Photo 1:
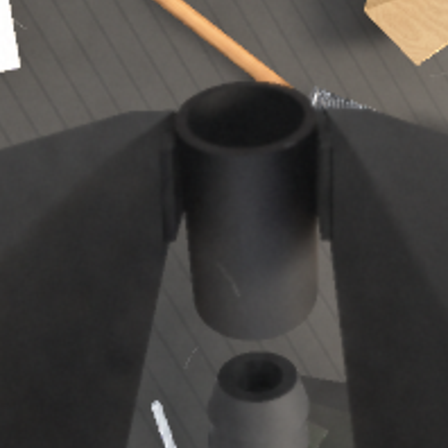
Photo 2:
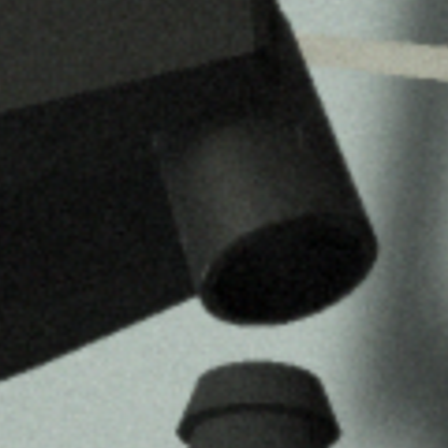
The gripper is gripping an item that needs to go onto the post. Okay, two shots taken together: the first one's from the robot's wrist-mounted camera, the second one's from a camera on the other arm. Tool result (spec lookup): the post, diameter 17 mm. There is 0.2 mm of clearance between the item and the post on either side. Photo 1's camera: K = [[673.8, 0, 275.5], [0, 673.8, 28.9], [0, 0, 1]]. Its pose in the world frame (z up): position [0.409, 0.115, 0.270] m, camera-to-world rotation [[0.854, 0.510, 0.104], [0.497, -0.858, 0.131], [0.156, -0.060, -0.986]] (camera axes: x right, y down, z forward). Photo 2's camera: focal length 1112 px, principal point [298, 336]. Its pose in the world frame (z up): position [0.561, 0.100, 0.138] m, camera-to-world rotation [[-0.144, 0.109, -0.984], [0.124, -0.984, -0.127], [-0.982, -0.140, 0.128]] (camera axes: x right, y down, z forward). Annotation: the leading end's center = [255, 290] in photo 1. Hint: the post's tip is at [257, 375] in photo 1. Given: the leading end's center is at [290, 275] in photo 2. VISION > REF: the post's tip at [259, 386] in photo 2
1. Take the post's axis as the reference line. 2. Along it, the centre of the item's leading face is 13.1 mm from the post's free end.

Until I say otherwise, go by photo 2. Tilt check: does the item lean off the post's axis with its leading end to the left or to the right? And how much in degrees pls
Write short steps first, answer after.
Leading end at [290, 275]
20 mm back along its center line: [243, 140]
If it were straight, that would be at [290, 126]
The difference has a component of 47.3 px to the left
At about 8.47 px/mm, that's 47.3 / 8.47 = 5.6 mm
Its back end leans asin(5.6 / 20) = 16° that way, so its leading end points to the right
Final answer: 16° right
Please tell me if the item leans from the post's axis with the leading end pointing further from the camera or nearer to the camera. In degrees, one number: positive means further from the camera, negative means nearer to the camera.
-5
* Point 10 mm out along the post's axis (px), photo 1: [256, 318]
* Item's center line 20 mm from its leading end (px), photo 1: [250, 193]
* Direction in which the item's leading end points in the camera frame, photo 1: [0.03, 0.91, 0.41]
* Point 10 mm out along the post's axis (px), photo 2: [261, 302]
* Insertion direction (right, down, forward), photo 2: [0.00, 0.90, -0.44]
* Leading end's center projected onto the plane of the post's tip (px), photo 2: [289, 384]
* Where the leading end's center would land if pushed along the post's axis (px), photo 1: [256, 363]
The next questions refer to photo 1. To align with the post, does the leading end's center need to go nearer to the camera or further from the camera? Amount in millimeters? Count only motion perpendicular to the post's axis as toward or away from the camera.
3.2 mm nearer
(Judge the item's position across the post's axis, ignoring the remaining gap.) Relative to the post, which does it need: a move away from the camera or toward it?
toward
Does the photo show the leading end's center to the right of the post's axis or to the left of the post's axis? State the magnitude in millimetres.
0.1 mm left
